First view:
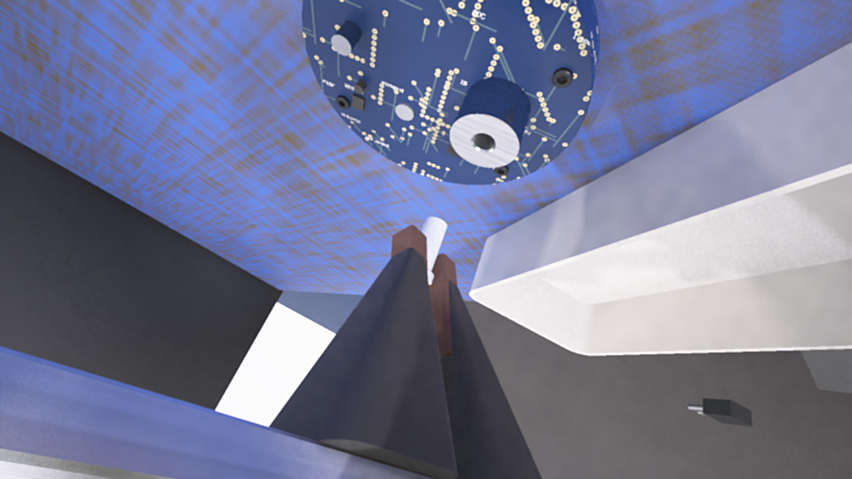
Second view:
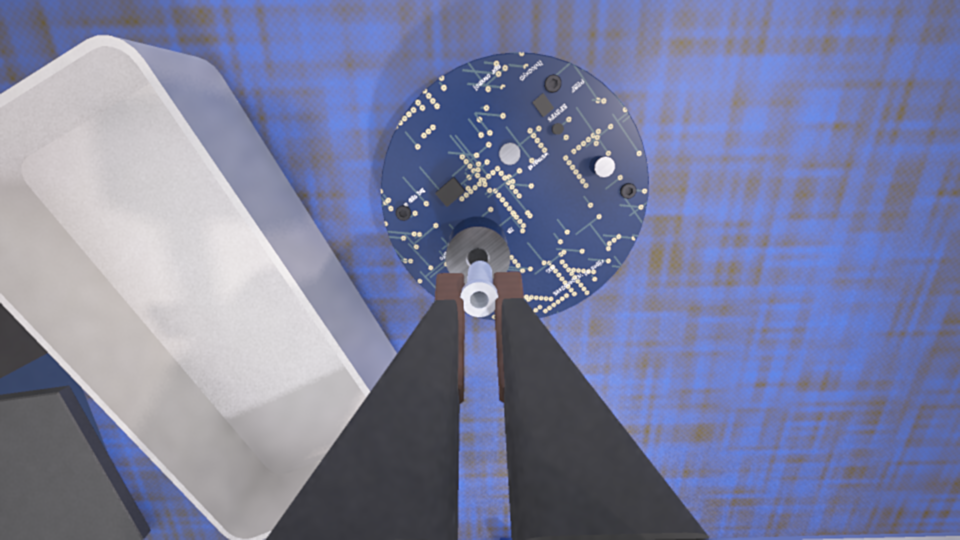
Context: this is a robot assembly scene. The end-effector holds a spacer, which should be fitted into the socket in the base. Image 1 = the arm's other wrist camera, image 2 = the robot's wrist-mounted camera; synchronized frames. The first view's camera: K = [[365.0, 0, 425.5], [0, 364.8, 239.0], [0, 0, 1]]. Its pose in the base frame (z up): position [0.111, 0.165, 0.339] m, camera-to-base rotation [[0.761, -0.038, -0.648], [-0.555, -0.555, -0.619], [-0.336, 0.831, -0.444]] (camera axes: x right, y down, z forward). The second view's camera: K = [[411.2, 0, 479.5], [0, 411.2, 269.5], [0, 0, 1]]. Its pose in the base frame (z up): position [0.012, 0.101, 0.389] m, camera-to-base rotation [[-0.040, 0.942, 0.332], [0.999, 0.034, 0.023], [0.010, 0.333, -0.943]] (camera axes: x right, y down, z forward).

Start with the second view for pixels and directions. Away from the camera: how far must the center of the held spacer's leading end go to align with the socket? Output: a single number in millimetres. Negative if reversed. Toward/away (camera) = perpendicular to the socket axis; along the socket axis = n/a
+5.8
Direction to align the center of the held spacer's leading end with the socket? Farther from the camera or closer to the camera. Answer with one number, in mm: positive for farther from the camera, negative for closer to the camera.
+5.8
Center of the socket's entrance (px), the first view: (483, 142)
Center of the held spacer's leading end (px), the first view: (436, 223)
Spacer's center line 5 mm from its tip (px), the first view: (430, 238)
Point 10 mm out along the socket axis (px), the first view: (474, 167)
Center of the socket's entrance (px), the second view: (477, 258)
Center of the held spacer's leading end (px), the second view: (480, 272)
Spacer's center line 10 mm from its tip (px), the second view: (479, 287)
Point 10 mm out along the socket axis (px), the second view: (478, 268)
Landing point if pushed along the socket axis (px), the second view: (479, 241)
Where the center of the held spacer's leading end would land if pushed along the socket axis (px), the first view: (467, 146)
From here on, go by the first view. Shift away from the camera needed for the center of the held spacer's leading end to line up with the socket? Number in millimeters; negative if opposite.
-4.0
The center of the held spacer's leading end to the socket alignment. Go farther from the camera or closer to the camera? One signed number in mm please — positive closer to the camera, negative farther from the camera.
+4.0
